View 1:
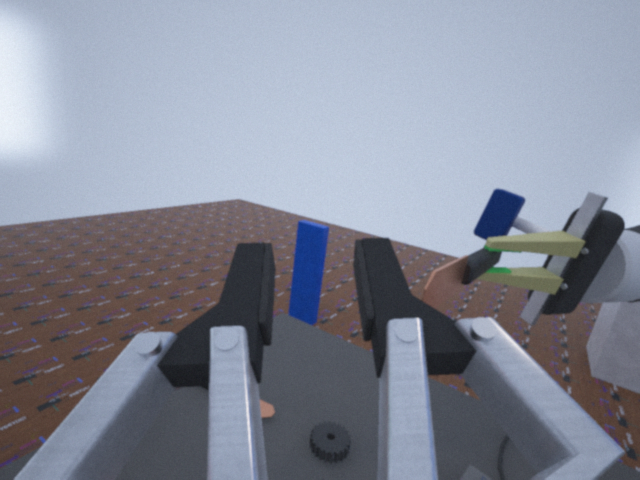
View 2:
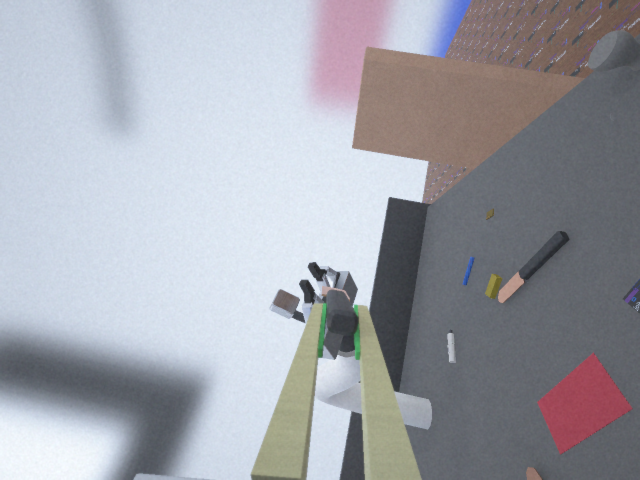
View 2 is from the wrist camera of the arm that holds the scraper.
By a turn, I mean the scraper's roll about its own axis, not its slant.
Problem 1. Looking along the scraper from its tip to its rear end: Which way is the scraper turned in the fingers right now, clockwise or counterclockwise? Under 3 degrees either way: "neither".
Counterclockwise
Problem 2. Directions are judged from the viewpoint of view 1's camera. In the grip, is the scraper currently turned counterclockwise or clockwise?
Counterclockwise
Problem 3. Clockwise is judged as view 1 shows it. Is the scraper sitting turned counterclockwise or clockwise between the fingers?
Counterclockwise
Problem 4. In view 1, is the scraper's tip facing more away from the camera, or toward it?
Toward
